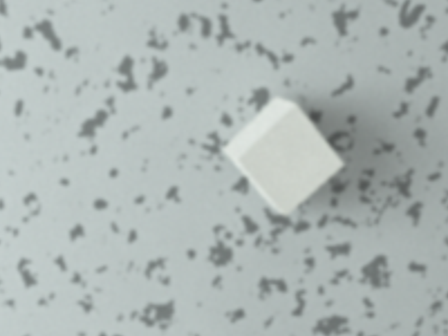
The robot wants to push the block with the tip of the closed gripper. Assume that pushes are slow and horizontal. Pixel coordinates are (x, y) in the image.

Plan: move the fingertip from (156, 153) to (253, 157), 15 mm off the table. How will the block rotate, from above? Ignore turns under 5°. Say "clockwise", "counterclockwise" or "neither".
neither

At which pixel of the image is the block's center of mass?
(281, 156)

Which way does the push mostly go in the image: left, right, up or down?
right
